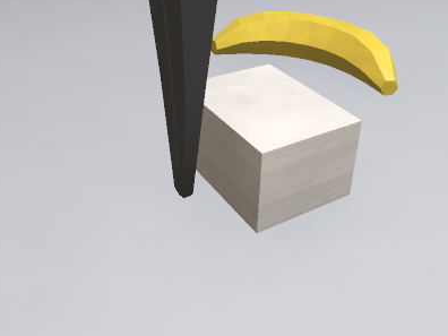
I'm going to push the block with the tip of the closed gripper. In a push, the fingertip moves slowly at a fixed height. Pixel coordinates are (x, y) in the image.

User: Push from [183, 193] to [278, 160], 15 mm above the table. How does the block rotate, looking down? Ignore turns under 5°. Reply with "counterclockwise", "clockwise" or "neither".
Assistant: counterclockwise
